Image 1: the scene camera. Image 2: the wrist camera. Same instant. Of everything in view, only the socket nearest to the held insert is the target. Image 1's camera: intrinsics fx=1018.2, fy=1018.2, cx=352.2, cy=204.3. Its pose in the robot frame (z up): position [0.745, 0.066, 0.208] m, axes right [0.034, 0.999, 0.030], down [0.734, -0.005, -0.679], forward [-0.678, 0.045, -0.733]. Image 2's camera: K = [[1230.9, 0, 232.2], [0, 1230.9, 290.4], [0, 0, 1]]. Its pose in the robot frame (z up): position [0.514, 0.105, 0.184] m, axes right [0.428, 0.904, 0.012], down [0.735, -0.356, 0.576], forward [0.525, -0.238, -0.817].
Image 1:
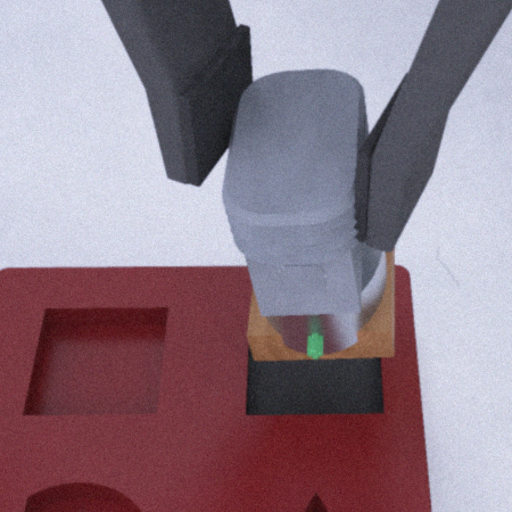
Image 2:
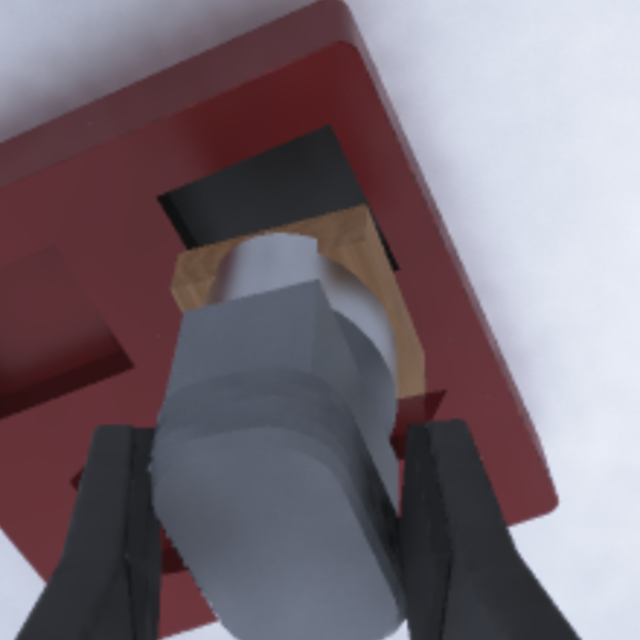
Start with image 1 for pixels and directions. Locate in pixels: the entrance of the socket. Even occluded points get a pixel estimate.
[314, 356]
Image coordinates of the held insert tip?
[328, 305]
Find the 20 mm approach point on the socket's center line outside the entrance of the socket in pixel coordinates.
[314, 302]
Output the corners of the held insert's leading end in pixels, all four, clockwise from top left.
[270, 258], [392, 253], [391, 356], [259, 361]
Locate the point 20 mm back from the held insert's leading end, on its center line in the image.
[315, 243]
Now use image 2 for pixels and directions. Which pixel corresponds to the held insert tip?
[304, 299]
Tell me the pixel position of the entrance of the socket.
[280, 234]
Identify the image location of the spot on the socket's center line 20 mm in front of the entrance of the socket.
[286, 307]
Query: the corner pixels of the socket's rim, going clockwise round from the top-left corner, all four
[155, 196], [330, 123], [400, 269], [236, 332]
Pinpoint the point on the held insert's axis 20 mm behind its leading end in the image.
[295, 391]
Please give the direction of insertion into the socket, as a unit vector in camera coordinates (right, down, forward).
[-0.01, -0.58, 0.82]
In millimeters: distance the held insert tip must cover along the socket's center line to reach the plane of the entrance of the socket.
19.4 mm
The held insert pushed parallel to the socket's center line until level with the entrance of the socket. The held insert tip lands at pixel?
[297, 229]
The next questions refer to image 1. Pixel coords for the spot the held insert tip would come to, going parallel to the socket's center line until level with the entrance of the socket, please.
[327, 357]
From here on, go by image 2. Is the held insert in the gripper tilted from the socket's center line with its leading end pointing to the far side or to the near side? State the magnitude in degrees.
2 deg to the near side
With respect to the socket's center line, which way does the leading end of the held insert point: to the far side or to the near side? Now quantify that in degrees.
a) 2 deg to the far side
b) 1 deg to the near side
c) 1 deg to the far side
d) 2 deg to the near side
d
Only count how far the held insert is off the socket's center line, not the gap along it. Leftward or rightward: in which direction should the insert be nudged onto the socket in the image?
Leftward
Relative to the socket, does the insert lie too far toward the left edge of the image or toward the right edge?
It lies too far toward the right edge.
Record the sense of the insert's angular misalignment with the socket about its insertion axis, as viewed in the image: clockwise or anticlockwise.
clockwise
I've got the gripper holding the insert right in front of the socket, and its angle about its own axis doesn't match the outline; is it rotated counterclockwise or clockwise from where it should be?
It's rotated 4° clockwise from where it should be.
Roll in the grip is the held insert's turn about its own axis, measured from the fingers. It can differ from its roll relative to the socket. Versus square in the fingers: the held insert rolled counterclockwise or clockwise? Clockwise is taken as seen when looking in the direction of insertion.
counterclockwise
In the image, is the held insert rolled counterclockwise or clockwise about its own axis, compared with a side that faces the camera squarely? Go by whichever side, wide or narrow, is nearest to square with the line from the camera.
counterclockwise
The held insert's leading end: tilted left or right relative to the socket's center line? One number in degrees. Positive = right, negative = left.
7
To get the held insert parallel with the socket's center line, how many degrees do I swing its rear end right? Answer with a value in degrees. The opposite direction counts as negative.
7
